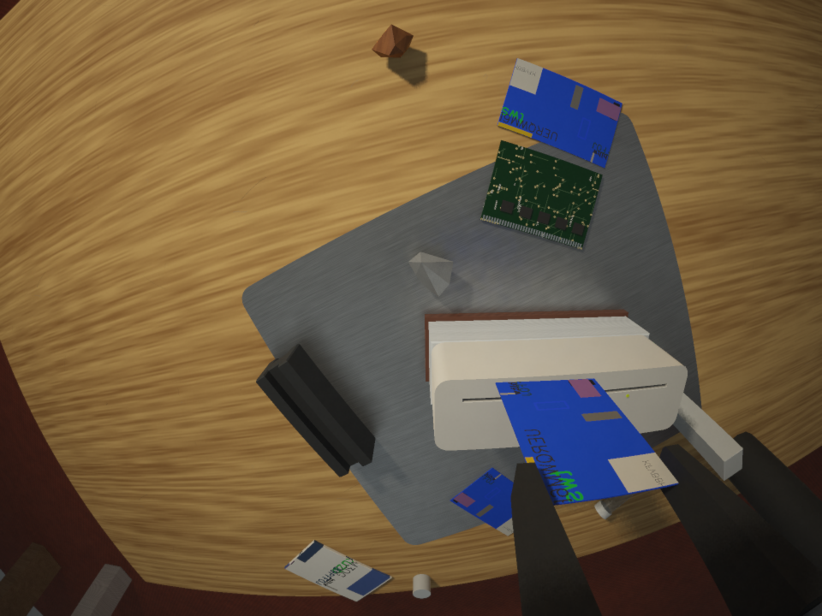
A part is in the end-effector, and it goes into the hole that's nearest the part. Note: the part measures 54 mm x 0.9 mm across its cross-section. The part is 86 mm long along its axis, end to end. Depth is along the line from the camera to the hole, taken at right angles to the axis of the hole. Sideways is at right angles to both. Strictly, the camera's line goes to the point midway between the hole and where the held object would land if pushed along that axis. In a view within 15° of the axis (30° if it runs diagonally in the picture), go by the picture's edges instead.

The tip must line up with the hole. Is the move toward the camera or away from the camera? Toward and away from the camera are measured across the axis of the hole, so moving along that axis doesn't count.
away
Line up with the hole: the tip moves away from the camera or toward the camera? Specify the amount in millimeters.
away, 3.9 mm
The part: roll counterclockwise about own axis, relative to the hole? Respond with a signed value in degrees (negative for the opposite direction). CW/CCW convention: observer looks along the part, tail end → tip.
-1
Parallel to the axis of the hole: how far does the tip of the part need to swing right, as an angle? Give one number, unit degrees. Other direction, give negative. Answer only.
0
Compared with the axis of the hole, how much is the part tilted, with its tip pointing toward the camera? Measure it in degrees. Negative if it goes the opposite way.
1
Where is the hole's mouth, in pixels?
[514, 398]
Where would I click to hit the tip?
[546, 381]
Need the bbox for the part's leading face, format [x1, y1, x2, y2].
[498, 378, 591, 383]
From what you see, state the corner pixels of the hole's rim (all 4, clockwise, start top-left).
[463, 399], [561, 393], [561, 396], [463, 402]
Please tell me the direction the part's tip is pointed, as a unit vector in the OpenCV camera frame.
[0.00, -0.30, 0.95]
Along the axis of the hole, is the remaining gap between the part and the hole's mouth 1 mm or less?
no
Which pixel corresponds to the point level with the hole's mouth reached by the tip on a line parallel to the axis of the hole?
[543, 375]
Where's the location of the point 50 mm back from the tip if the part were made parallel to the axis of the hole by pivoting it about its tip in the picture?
[580, 436]
